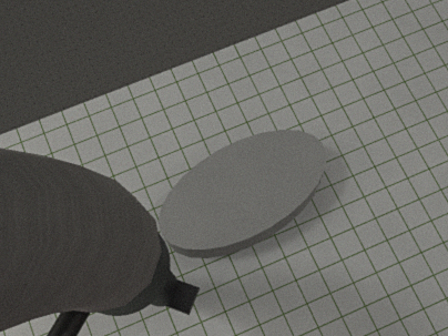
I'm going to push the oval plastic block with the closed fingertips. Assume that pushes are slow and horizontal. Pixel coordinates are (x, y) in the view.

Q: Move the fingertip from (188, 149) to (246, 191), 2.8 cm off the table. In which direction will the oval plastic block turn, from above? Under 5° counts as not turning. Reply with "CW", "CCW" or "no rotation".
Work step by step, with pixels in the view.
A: In the view, it goes mostly right.
The center of mass is at (244, 194). Projected to the push's height, it's at (244, 189).
The push's line passes through the center of mass.
Pushing right, through the center of mass, slides it with almost no turn.
Answer: no rotation
